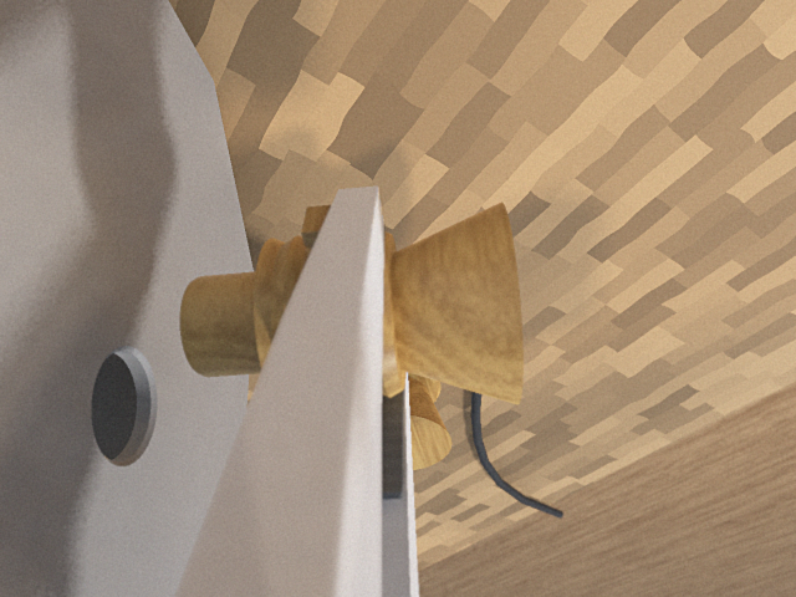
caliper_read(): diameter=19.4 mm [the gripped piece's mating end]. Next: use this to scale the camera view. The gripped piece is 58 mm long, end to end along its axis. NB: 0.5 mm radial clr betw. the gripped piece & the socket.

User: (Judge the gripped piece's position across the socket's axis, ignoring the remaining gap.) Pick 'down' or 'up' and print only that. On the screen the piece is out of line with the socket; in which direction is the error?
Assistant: up
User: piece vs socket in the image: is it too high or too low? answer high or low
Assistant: high
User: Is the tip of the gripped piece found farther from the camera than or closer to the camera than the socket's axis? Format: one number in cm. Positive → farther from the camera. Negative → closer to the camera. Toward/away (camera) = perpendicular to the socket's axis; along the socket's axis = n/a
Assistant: +0.22
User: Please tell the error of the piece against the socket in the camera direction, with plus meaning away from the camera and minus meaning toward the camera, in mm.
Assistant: +2.2 mm
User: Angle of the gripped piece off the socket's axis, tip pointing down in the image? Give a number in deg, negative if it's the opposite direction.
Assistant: +1
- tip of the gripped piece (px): [201, 326]
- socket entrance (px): [127, 405]
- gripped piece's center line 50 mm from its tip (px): [462, 306]
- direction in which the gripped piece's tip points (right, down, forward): [-0.99, 0.08, 0.08]
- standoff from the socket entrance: 1.39 cm
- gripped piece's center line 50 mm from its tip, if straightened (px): [463, 309]
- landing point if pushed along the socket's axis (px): [132, 331]
